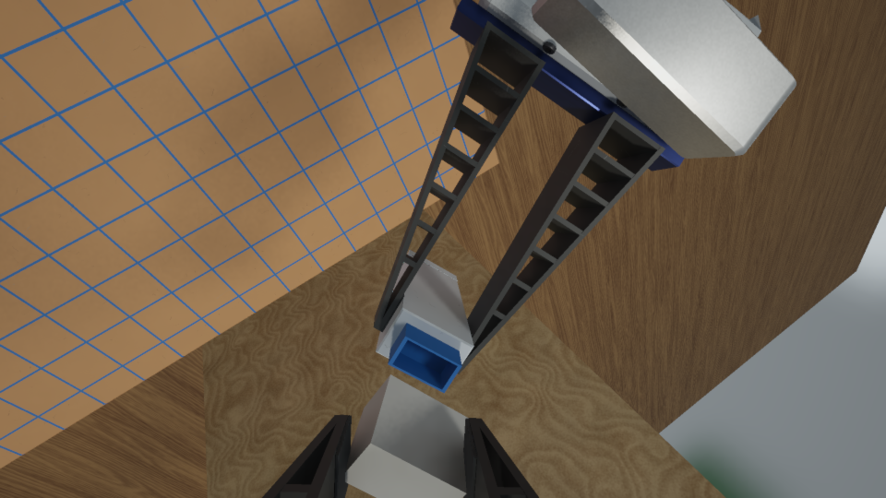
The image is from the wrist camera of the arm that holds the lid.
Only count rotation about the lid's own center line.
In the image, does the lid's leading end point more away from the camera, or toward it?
Away
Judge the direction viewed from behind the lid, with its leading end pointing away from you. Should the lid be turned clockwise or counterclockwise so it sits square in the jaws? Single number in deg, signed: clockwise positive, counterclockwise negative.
-29
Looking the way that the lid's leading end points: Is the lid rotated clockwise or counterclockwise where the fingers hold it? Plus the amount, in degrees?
29 degrees clockwise
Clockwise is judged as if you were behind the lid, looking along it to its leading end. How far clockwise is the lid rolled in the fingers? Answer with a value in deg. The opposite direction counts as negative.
29
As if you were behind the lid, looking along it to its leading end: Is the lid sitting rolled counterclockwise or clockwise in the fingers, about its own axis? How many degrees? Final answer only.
29 degrees clockwise
